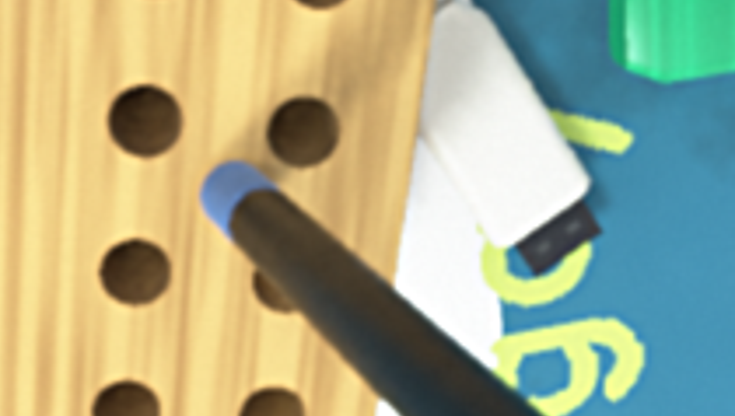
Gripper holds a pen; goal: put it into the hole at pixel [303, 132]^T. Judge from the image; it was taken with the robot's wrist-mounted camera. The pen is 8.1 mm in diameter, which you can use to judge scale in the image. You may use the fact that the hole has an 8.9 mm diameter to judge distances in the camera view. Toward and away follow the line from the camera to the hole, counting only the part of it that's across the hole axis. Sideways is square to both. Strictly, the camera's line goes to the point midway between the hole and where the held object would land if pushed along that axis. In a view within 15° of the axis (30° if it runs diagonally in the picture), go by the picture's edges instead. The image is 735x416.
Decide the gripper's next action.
Swing the pen's tail end 9.4 deg to the left, pivoting on its leading end. Shift the pen 10.6 mm to the right and 3.1 mm nearer to the camera. Then push it straight in.
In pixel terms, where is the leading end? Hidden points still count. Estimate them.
(231,192)
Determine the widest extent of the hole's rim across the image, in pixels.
75 px
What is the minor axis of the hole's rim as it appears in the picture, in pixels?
72 px
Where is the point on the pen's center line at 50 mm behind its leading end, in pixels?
(366,320)
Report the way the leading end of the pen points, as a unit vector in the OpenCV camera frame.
[-0.29, -0.37, 0.88]
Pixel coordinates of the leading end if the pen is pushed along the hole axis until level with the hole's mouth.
(230,190)
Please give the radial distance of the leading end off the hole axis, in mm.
11.1 mm
